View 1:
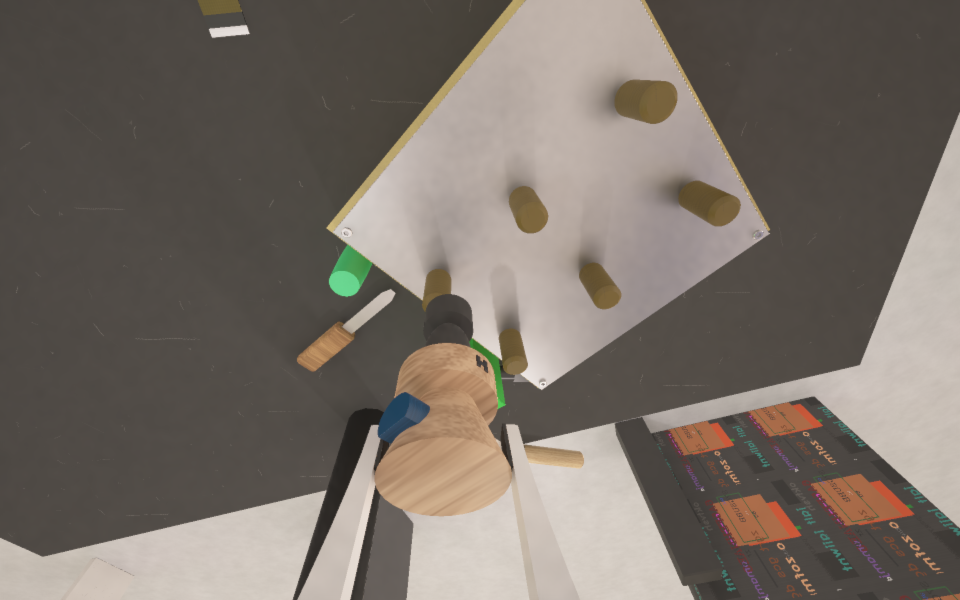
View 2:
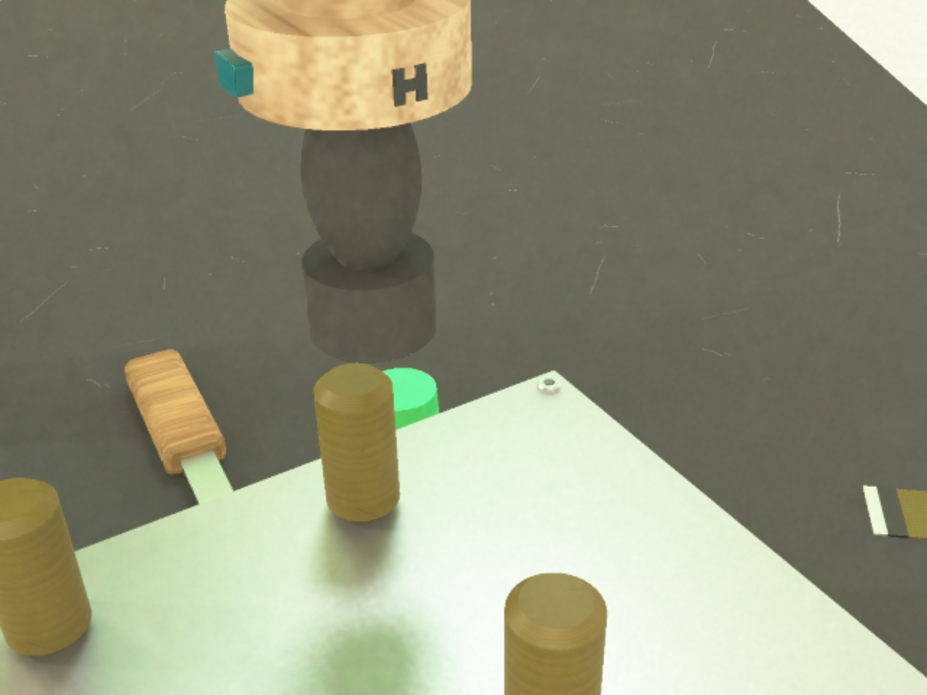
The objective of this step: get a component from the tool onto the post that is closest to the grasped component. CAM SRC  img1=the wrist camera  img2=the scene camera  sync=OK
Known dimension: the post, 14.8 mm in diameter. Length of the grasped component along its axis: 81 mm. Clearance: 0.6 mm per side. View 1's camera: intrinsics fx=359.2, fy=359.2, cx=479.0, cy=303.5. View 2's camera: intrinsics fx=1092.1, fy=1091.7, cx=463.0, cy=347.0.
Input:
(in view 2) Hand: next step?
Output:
Shift the component 4.4 mm left and 9.1 mm away from the camera. Then push it straight on.

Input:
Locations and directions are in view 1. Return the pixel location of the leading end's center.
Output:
[448, 313]

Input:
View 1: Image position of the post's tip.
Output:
[436, 307]

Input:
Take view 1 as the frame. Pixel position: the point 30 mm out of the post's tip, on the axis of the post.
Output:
[433, 344]

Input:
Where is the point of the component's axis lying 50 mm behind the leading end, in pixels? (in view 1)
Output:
[446, 394]

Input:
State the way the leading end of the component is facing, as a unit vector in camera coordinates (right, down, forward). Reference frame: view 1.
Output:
[-0.06, -0.54, 0.84]

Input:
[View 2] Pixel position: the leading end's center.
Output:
[373, 328]

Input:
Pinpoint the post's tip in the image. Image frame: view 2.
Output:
[352, 379]

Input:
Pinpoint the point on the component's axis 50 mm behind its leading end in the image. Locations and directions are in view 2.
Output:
[351, 38]

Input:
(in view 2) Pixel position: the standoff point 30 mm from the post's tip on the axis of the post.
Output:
[339, 235]

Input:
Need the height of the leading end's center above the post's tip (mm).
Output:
16.4 mm

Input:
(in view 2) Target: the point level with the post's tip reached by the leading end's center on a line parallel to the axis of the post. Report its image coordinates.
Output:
[379, 406]

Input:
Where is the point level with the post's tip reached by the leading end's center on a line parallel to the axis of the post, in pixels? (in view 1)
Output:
[449, 294]
